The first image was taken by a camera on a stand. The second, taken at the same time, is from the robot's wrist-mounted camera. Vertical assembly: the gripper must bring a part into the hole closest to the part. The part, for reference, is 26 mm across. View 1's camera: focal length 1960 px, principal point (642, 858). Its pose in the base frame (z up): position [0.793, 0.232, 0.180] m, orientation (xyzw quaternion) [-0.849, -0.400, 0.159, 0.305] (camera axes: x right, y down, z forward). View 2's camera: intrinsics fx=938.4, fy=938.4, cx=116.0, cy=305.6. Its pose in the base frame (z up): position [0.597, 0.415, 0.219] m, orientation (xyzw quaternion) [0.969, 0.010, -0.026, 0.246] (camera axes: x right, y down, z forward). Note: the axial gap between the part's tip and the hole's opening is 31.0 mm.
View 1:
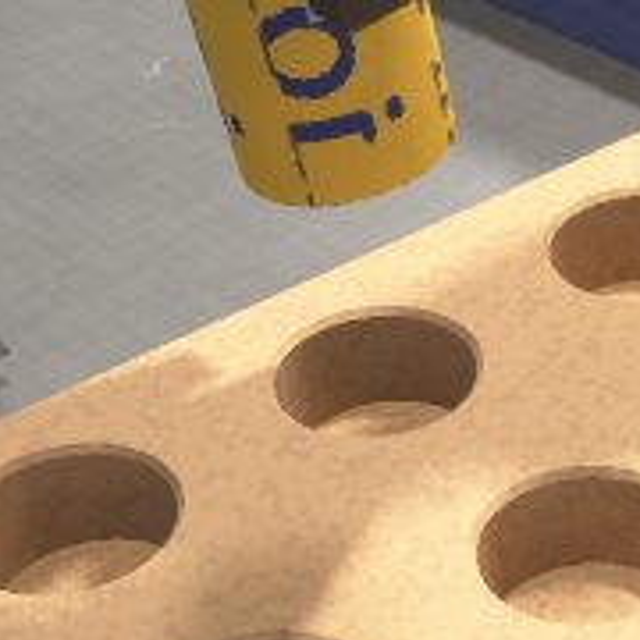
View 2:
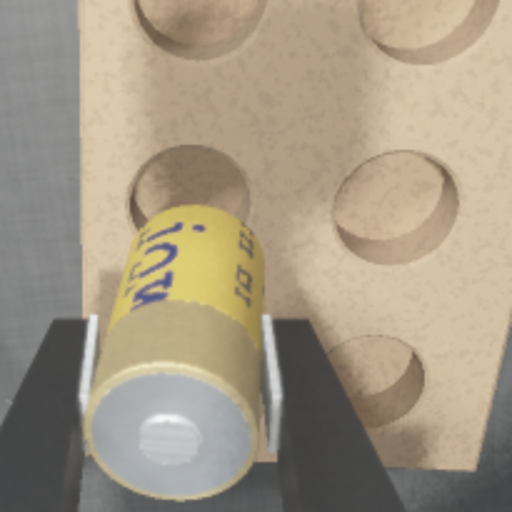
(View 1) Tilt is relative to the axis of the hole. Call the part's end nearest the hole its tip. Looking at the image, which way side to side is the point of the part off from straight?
Right

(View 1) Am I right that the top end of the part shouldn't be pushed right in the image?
No

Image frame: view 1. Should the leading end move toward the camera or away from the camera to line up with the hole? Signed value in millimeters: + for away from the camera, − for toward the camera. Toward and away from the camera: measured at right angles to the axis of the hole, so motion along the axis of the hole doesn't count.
0.3

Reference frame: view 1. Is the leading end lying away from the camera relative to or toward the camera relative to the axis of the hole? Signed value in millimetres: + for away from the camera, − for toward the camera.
-0.3

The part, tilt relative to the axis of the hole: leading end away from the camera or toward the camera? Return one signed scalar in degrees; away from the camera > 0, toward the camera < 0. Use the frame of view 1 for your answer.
-3

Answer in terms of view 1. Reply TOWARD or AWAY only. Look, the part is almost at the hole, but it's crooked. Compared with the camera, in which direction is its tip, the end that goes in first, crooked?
TOWARD

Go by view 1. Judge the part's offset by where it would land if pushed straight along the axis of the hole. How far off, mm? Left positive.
-1.0 mm

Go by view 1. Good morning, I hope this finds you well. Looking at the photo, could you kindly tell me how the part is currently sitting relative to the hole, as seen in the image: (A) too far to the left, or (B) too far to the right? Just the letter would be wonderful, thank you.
B
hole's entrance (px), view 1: (374, 369)
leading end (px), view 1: (348, 150)
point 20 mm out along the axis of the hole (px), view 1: (353, 232)
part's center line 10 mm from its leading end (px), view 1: (326, 69)
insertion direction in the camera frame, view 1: [0.03, 0.65, 0.76]
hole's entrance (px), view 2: (189, 206)
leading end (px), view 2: (196, 265)
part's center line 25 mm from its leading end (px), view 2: (184, 340)
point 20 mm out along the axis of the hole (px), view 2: (191, 244)
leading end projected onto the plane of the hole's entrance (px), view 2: (193, 203)
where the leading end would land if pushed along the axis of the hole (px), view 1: (382, 369)
